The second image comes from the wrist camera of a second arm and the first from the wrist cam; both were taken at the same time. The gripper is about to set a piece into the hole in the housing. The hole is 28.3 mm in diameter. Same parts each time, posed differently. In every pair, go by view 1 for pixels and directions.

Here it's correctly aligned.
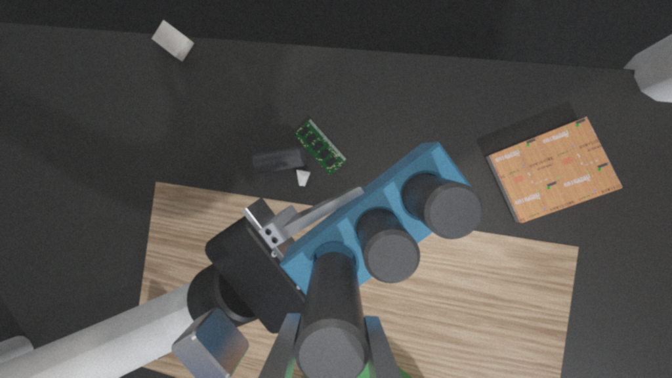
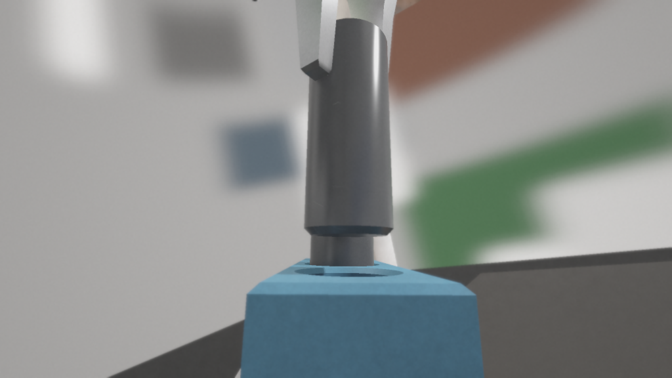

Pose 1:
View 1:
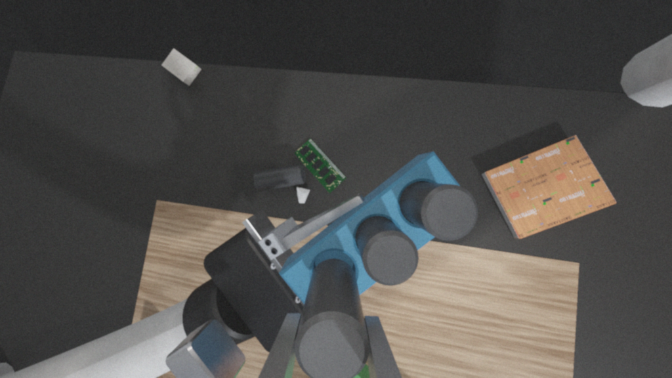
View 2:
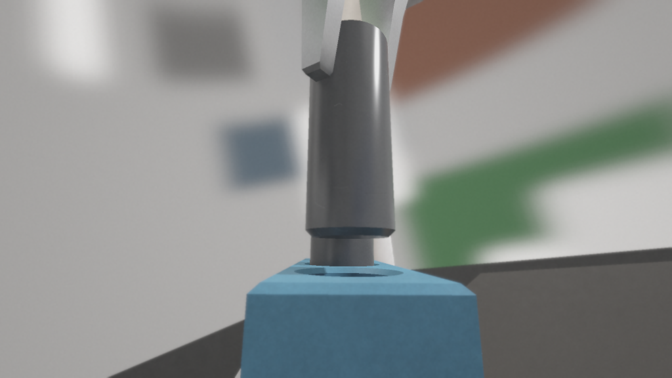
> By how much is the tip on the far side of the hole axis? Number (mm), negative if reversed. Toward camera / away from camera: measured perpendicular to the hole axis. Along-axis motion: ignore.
0.6
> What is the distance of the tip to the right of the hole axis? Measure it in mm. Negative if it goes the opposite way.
0.0
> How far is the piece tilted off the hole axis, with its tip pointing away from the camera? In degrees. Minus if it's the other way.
0.5

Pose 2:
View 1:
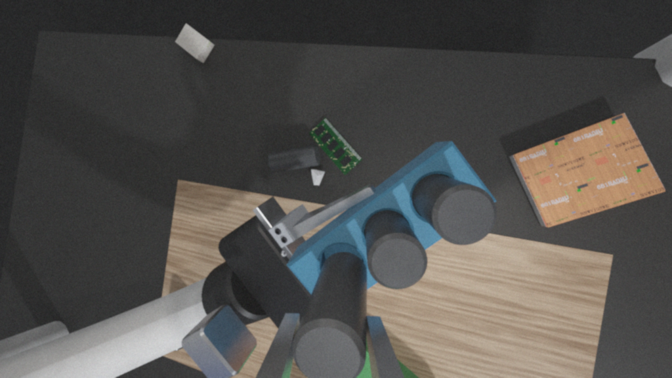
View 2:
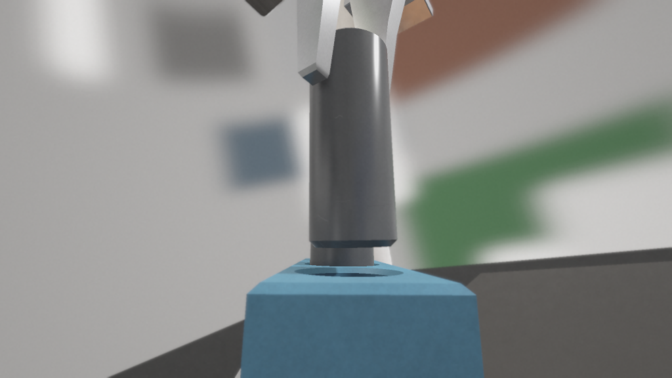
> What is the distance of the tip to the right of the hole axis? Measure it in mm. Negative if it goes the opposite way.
2.2
